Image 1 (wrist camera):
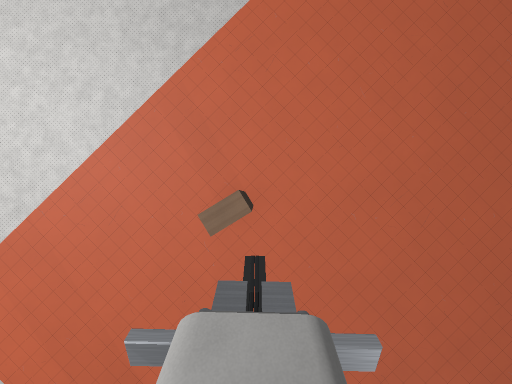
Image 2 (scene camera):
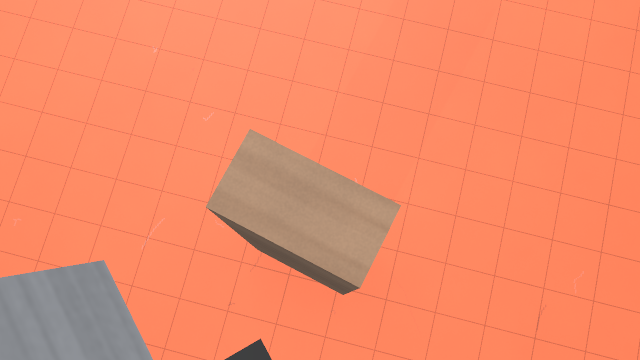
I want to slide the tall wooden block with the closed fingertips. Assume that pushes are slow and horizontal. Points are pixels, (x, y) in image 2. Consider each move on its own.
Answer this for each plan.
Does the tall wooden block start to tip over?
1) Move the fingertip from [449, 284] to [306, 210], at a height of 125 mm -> Yes
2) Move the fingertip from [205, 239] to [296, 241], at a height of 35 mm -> No
